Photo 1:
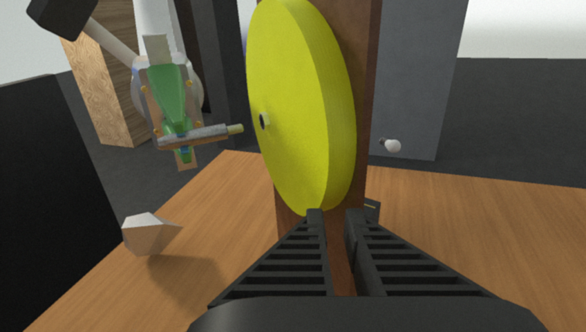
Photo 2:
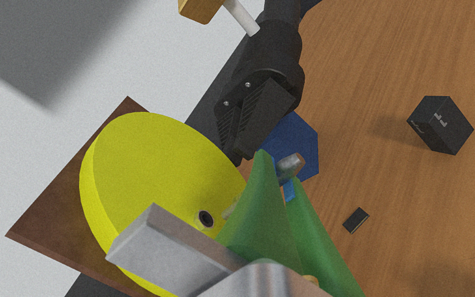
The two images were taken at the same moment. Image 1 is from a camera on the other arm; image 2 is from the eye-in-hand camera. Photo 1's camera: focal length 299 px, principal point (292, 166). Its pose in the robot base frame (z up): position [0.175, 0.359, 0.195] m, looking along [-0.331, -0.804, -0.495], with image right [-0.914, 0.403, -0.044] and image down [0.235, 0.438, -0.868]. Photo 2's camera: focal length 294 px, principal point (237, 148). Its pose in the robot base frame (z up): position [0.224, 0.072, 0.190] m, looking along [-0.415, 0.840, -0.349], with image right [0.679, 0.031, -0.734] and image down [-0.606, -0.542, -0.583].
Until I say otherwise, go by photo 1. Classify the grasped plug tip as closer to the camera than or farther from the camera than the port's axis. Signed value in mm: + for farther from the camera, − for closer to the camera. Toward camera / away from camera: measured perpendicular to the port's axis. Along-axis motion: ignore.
5.5

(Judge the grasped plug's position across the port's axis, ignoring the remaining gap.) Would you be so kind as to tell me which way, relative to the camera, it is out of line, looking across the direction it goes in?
Away from the camera

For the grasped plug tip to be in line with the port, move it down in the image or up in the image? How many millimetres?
Up, 1.2 mm

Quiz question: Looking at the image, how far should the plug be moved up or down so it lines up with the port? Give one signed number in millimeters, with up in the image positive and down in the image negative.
+1.2 mm
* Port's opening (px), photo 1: (261, 122)
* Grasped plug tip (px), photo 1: (242, 127)
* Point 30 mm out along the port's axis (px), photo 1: (215, 131)
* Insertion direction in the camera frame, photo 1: [0.91, -0.23, 0.33]
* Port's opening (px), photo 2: (206, 218)
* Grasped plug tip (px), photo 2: (224, 216)
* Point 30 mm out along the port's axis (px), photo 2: (244, 188)
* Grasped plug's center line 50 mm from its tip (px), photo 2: (298, 159)
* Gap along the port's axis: 11.8 mm
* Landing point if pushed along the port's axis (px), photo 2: (209, 228)
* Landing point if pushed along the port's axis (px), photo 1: (260, 124)

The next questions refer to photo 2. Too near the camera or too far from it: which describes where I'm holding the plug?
Too near the camera.

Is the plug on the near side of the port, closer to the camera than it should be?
Yes
